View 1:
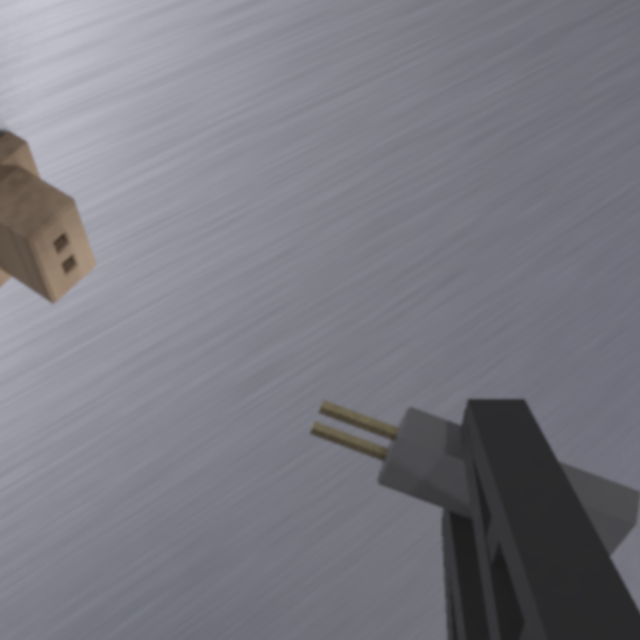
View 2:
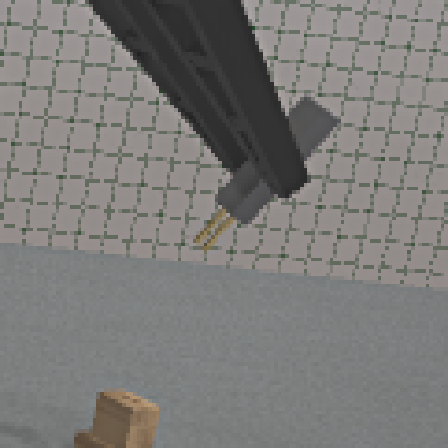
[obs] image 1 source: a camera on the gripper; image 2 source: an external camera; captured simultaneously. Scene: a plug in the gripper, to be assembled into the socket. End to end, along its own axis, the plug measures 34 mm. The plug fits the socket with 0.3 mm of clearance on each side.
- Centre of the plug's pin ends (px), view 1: x=316, y=417
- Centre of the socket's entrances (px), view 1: x=65, y=254
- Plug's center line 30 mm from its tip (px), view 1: x=588, y=517
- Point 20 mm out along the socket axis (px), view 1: x=195, y=336
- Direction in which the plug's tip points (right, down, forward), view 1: [-0.94, -0.35, 0.03]
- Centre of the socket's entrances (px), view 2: x=129, y=398
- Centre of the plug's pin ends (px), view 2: x=199, y=246
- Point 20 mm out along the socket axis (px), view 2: x=149, y=301
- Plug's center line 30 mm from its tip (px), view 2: x=309, y=123
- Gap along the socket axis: 33.0 mm
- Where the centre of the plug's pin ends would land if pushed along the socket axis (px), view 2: x=164, y=409
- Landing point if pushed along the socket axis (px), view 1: x=99, y=278
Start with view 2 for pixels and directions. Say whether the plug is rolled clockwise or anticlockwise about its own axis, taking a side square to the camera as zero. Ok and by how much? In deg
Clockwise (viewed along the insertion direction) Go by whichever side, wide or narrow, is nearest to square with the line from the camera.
Unclear from this view: probably between 18 deg clockwise and 52 deg anticlockwise. I'd look again from closer, or from another side.
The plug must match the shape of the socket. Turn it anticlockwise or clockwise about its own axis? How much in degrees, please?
Anticlockwise, 14 deg
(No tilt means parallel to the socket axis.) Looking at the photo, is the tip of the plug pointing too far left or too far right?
It's pointing too far left.
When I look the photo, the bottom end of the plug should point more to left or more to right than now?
right
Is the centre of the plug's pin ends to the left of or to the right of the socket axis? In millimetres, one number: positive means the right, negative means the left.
7.0
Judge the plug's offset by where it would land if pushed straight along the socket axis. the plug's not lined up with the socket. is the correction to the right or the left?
to the left
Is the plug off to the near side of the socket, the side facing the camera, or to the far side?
near
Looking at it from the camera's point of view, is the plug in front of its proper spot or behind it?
front
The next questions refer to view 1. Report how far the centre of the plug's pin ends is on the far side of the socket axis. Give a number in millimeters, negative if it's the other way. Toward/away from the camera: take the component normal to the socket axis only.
7.5
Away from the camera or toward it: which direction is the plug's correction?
Toward the camera.
